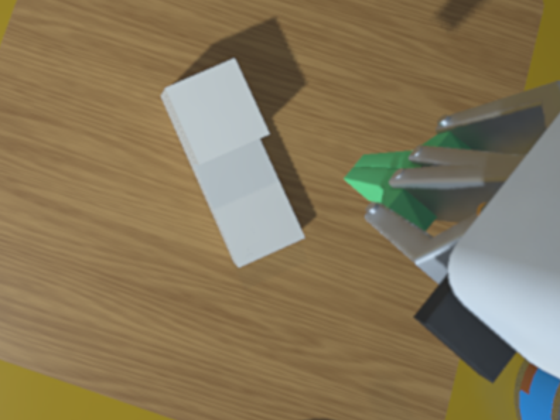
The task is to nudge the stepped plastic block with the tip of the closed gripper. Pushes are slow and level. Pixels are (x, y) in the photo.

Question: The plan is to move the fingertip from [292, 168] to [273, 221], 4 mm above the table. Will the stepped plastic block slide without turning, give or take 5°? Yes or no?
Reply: No
